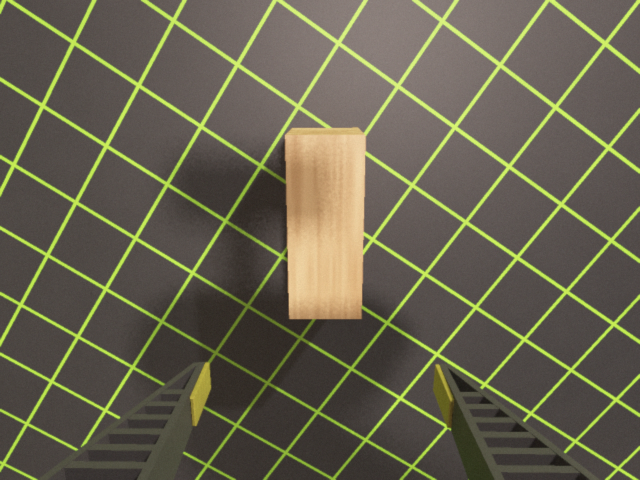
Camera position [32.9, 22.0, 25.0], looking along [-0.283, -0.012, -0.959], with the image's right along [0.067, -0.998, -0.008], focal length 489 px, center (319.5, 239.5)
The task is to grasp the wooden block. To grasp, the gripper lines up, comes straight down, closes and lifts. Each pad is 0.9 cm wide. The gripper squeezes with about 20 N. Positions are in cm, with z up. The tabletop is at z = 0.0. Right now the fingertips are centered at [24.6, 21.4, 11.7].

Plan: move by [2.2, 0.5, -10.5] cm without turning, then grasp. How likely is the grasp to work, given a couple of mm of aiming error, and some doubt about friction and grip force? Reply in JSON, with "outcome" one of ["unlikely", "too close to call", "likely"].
{"outcome": "likely"}

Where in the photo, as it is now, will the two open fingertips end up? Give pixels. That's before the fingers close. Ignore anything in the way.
[247, 220] and [384, 221]

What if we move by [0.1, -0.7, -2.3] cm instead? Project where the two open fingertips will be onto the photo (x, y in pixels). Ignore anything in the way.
[243, 337] and [439, 339]

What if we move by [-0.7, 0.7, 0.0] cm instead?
[189, 393] and [409, 394]

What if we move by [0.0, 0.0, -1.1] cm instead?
[218, 357] and [428, 359]

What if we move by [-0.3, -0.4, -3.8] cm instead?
[242, 329] and [421, 331]

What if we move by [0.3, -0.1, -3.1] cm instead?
[233, 321] and [420, 322]

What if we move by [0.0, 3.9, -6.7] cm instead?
[155, 286] and [313, 287]

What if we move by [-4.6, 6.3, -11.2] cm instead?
[141, 329] and [265, 330]
